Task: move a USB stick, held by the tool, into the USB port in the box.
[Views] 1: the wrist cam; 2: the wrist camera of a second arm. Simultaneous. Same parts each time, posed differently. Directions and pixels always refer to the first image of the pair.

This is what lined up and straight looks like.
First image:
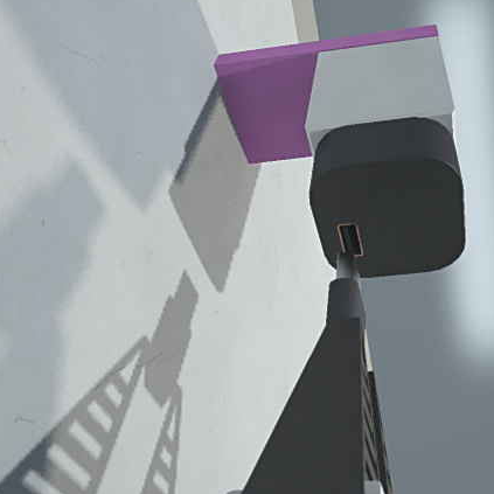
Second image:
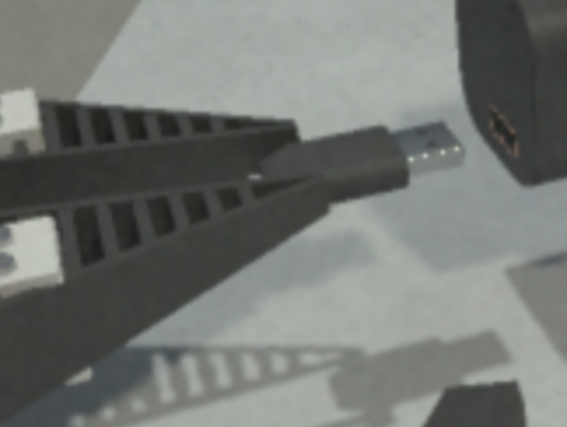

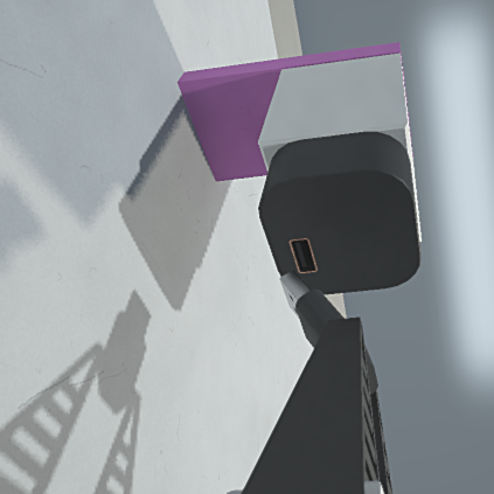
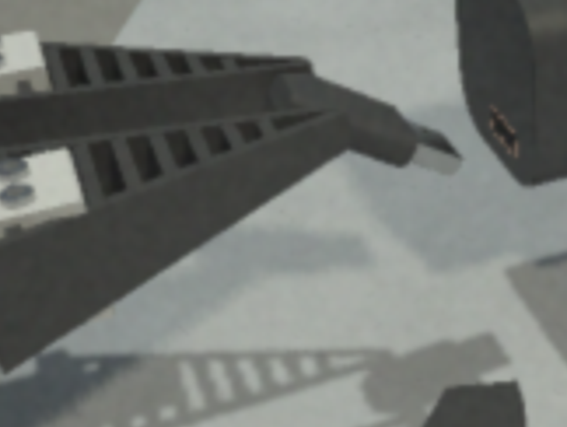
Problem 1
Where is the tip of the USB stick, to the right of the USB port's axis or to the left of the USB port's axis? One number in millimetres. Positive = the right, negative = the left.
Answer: -2
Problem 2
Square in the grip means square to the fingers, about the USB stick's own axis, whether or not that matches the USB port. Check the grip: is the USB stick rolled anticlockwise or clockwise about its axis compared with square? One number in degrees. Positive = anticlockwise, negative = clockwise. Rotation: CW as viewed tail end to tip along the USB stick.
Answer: -1
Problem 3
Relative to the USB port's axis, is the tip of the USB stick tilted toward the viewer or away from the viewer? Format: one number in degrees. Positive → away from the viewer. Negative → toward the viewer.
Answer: 11
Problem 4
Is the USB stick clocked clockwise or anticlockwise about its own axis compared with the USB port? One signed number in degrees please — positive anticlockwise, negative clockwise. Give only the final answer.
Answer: 0
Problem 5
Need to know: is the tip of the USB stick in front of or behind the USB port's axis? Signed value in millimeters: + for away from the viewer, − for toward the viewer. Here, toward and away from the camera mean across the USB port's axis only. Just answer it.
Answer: 1
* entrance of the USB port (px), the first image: (303, 256)
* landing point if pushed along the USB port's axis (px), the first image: (296, 258)
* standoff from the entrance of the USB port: 12 mm

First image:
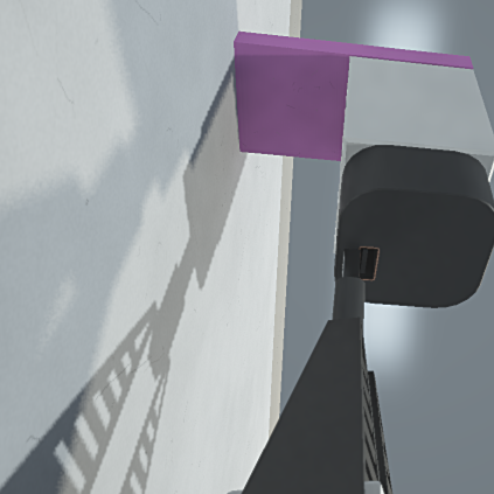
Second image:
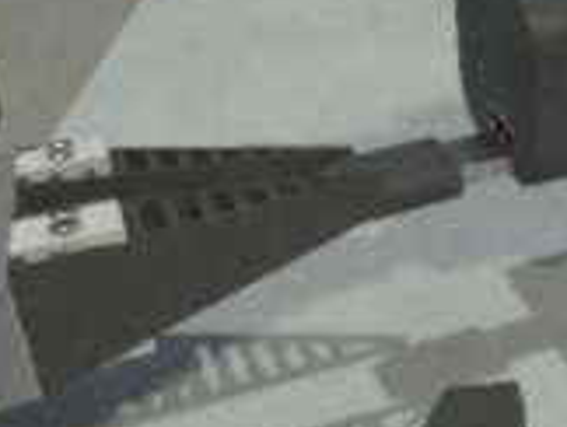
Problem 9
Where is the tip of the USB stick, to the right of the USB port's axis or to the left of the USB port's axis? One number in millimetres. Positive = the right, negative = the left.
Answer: -5
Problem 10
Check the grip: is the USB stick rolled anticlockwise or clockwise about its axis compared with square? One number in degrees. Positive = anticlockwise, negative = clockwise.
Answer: -14
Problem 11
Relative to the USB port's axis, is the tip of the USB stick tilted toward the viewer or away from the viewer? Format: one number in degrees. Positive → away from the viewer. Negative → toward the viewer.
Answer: -2
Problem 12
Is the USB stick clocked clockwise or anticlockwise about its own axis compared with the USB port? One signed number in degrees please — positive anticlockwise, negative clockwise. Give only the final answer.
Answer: 0
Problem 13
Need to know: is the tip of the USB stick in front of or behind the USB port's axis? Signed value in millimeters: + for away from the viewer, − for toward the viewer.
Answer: 0
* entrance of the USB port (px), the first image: (367, 263)
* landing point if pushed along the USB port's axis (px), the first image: (350, 262)
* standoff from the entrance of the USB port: 0 mm

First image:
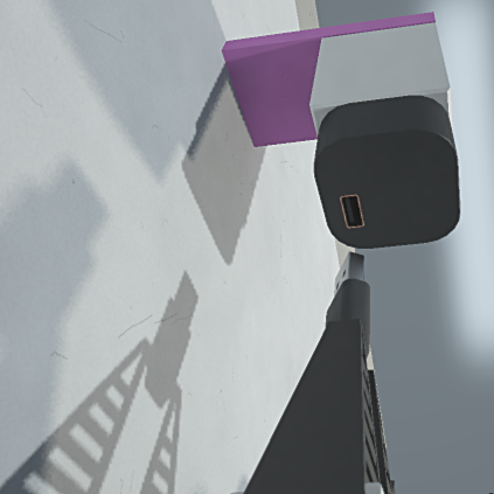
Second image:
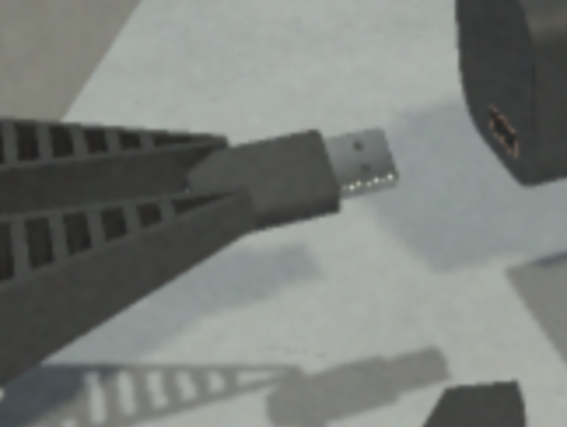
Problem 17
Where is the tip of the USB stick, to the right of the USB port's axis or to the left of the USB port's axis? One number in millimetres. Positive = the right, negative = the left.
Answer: 0
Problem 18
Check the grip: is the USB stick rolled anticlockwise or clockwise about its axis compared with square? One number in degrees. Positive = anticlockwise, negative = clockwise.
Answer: -30
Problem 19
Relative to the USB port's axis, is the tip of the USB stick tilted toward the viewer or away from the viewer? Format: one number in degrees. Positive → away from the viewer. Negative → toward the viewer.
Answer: 0
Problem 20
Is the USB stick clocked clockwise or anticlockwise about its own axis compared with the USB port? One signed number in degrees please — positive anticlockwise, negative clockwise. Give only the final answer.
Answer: -30
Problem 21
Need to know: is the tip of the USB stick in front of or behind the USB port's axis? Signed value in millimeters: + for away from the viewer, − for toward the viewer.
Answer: 0
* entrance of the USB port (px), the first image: (352, 211)
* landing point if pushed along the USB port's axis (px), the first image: (352, 211)
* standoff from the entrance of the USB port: 24 mm
